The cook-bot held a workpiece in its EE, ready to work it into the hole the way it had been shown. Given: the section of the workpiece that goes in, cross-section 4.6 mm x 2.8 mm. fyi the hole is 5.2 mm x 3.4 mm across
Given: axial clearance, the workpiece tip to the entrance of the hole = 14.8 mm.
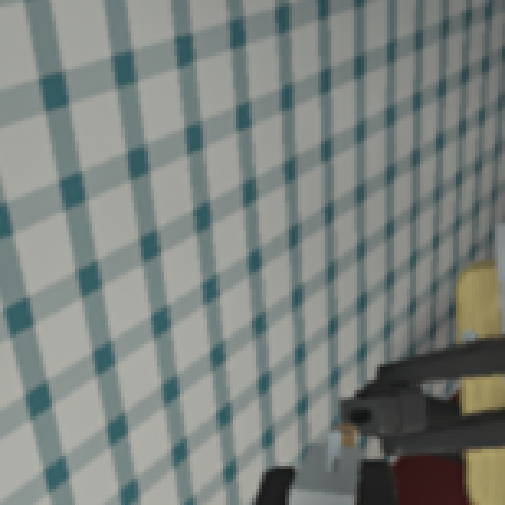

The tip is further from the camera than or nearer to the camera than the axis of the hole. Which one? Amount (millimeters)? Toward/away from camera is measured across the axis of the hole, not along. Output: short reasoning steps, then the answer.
Tip at (345, 431), hole at (359, 416)
Gap along the axis ≈ 14.8 mm
Pushed straight in, it lands at (375, 424)
Its miss has a component of 13.4 px nearer to the camera
Scale that way ≈ 4.44 px/mm
Offset = 13.4 / 4.44 = 3.0 mm
Answer: nearer, 3.0 mm

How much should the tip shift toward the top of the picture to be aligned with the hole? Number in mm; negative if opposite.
+2.4

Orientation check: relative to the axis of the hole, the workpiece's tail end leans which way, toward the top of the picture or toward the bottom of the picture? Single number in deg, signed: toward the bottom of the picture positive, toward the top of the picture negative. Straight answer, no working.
+10

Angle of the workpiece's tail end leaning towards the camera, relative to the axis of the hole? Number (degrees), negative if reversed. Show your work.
Tip at (345, 431)
30 mm back along its center line: (333, 468)
If it were straight, that would be at (266, 448)
The difference has a component of 55.0 px nearer to the camera
At about 5.53 px/mm, that's 55.0 / 5.53 = 9.9 mm
Its tail end leans asin(9.9 / 30) = 19° that way, so its tip points further from the camera
Answer: +19
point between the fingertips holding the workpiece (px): (328, 472)
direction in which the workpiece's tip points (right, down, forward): [0.05, -0.16, 0.99]
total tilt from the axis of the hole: 22 deg
